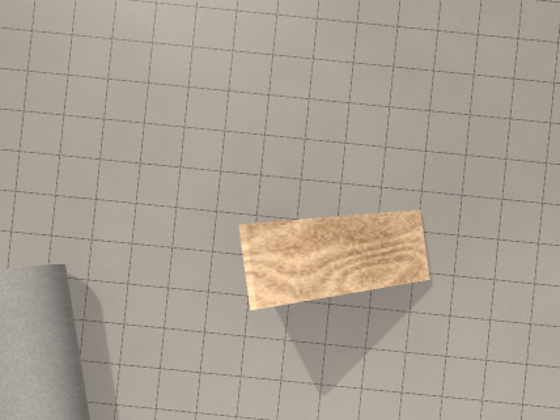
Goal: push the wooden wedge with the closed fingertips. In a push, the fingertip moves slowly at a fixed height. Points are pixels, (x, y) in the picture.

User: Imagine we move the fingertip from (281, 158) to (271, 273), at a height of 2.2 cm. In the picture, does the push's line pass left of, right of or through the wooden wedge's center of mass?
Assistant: Left of it

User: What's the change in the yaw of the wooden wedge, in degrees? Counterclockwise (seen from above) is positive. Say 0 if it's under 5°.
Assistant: 40
